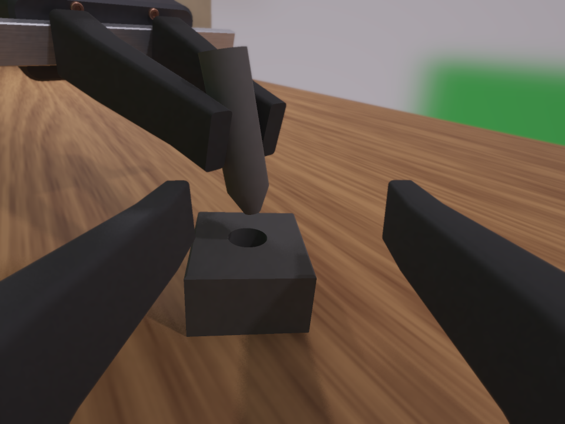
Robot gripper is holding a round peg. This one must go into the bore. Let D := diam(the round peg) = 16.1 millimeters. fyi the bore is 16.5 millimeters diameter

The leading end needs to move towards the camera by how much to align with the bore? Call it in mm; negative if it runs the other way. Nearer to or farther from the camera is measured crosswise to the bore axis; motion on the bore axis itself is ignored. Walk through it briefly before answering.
Leading end at (252,211), bore at (247,237)
Gap along the axis ≈ 14.9 mm
Pushed straight in, it lands at (250,244)
Its miss has a component of 7.2 px nearer to the camera
Scale that way ≈ 1.21 px/mm
Offset = 7.2 / 1.21 = 6.0 mm
Final answer: -6.0

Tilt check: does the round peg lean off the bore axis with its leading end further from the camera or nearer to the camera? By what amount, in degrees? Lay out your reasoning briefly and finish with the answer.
If it were straight, the round peg would be seen about 65° from end-on
It's seen about 68° from end-on
Its upper end leans 68 - 65 = 3° further from the camera, so its leading end points nearer to the camera
Final answer: 3° nearer

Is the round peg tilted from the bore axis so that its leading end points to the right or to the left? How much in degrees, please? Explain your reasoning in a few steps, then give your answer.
Leading end at (252,211)
50 mm back along its center line: (227,74)
If it were straight, that would be at (258,73)
The difference has a component of 31.7 px to the left
At about 3.05 px/mm, that's 31.7 / 3.05 = 10.4 mm
Its upper end leans asin(10.4 / 50) = 12° that way, so its leading end points to the right
Final answer: 12° right

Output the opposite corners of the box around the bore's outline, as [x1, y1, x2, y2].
[228, 228, 267, 247]

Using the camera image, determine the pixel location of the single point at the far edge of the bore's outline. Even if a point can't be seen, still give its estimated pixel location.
(248,228)

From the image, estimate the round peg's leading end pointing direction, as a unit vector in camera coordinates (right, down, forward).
[0.13, 0.91, 0.39]

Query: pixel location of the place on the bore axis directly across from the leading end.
(249,205)
